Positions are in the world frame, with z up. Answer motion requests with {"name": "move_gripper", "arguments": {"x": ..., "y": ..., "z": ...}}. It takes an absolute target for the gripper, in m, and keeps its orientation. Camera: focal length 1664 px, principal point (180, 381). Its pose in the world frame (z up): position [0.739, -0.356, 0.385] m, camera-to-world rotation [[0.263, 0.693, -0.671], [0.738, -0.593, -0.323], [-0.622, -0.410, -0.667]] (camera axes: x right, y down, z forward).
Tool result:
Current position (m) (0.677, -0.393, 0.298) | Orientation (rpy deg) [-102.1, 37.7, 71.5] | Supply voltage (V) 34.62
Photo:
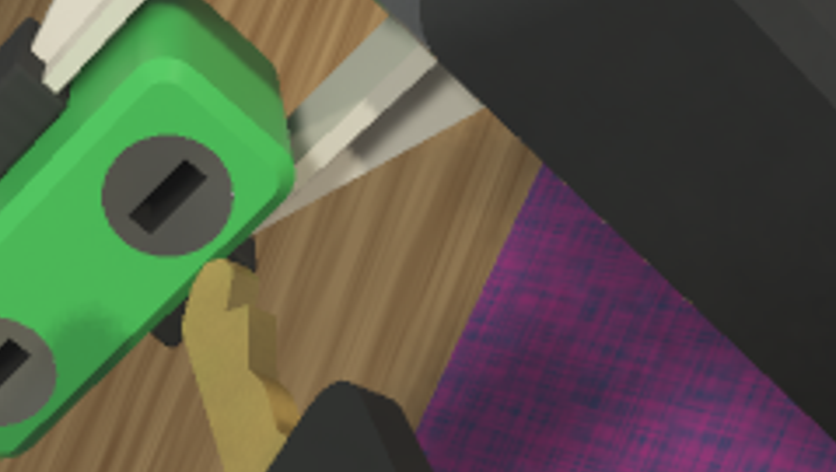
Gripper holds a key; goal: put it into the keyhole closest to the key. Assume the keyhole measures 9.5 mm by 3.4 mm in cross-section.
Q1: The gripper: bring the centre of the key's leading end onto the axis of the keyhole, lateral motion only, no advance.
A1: {"name": "move_gripper", "arguments": {"x": 0.678, "y": -0.400, "z": 0.296}}
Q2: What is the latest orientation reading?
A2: [-102.1, 37.7, 71.5]
